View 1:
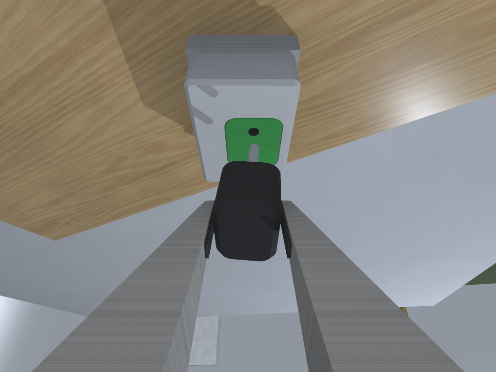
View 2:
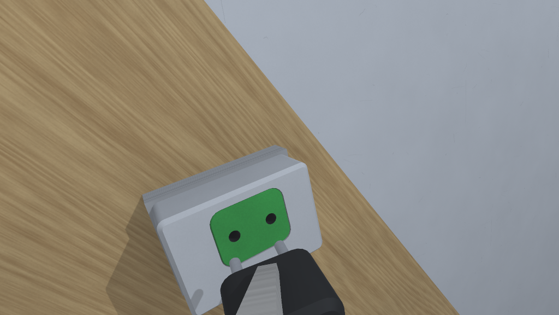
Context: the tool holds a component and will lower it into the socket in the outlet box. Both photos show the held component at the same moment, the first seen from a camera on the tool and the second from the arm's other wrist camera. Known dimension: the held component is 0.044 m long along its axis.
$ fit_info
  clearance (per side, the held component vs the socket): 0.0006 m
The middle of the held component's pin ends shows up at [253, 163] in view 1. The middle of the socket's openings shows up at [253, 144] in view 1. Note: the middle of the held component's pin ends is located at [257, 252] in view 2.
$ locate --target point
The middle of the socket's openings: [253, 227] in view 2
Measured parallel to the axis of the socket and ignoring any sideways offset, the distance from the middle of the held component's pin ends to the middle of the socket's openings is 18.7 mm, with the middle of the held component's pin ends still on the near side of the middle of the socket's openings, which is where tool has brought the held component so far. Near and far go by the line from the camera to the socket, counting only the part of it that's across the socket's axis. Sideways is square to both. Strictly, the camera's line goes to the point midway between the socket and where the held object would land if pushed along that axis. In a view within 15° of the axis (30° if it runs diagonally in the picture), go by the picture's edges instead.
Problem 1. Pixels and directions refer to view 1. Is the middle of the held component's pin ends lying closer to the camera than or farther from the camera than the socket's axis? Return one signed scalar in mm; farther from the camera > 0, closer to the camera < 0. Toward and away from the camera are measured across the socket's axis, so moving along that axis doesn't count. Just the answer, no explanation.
-6.5
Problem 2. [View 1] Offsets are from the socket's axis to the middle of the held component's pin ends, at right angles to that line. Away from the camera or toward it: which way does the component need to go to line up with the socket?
away
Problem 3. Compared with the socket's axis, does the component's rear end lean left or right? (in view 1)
Left
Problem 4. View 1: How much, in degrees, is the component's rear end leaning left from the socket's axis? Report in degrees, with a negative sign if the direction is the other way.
5
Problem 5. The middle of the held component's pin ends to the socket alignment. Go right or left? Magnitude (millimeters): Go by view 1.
0.2 mm left
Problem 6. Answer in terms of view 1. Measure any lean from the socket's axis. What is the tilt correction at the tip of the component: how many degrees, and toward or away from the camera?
11° toward the camera
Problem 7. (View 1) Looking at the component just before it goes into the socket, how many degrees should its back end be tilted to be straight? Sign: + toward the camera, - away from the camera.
-11°
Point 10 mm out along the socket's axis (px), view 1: [253, 158]
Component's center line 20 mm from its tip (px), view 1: [250, 192]
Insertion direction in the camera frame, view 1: [0.00, -0.81, 0.58]
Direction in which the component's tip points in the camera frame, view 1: [0.09, -0.69, 0.72]
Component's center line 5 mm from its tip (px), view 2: [260, 260]
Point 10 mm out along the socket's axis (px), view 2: [262, 236]
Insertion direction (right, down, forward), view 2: [-0.47, -0.20, 0.86]
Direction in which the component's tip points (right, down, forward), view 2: [-0.32, -0.33, 0.89]
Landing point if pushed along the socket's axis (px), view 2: [240, 233]
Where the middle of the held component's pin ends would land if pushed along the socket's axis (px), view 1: [253, 136]
